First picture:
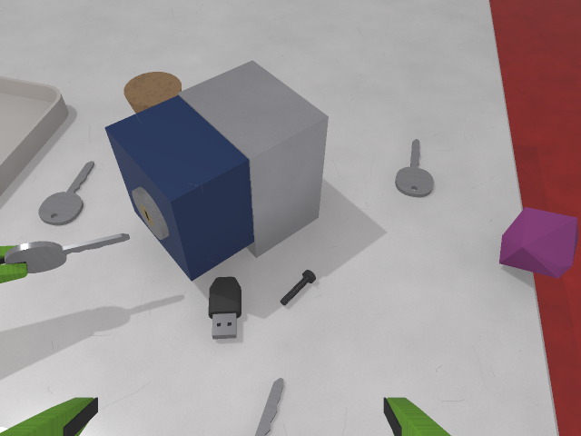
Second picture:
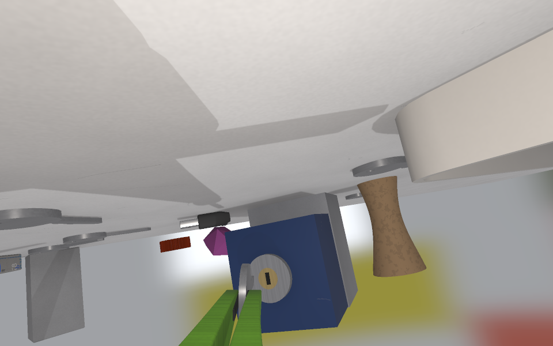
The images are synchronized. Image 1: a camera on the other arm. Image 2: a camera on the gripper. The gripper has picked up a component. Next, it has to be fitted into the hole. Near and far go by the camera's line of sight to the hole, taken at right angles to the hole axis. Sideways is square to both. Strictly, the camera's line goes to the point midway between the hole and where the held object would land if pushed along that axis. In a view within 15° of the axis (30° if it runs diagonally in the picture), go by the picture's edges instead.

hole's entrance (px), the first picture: (147, 215)
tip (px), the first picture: (129, 236)
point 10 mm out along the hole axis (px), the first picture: (128, 225)
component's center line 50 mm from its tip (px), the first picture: (17, 262)
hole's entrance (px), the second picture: (267, 278)
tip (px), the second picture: (252, 278)
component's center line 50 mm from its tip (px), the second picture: (243, 297)
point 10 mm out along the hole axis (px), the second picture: (261, 282)
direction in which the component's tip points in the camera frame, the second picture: [0.00, 0.17, 0.98]
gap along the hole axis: 12 mm
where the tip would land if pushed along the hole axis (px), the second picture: (261, 274)
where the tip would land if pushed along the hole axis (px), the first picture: (152, 223)
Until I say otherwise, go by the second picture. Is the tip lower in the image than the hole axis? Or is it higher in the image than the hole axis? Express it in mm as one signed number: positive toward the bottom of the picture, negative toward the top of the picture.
-4
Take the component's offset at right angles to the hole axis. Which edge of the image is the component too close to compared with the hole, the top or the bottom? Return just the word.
top
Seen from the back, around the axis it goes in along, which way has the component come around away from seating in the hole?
Clockwise
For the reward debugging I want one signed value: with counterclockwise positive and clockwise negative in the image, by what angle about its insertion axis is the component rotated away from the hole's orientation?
-11°
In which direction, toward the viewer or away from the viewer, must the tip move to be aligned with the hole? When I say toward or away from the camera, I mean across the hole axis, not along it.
toward
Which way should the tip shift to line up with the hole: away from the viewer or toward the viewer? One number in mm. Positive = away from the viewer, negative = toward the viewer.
-3
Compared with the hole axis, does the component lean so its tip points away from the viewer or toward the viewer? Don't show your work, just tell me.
away
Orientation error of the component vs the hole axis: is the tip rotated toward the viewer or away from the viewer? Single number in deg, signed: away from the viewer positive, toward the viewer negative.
20
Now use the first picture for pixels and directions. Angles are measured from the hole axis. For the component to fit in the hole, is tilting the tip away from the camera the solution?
Yes
